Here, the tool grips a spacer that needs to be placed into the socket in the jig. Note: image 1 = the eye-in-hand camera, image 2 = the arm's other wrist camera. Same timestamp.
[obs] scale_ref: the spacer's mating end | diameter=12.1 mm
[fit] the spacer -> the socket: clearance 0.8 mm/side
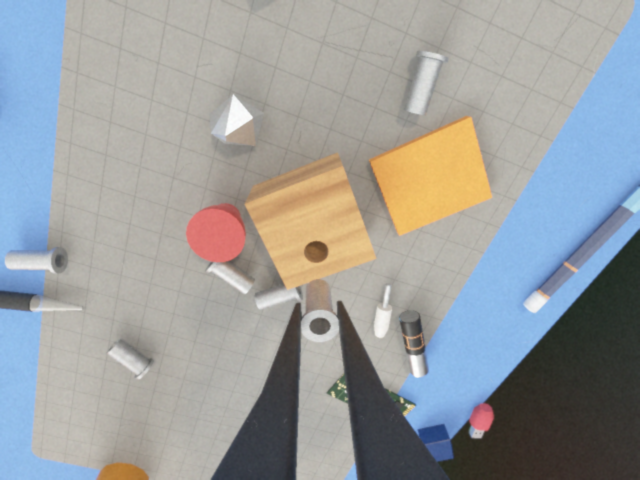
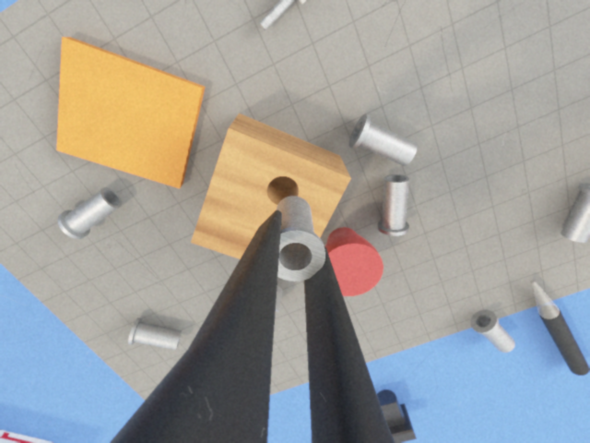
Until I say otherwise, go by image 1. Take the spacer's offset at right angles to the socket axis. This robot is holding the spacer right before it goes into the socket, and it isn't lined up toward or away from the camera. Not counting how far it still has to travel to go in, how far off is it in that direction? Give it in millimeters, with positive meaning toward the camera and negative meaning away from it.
-6 mm
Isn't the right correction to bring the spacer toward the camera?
Yes
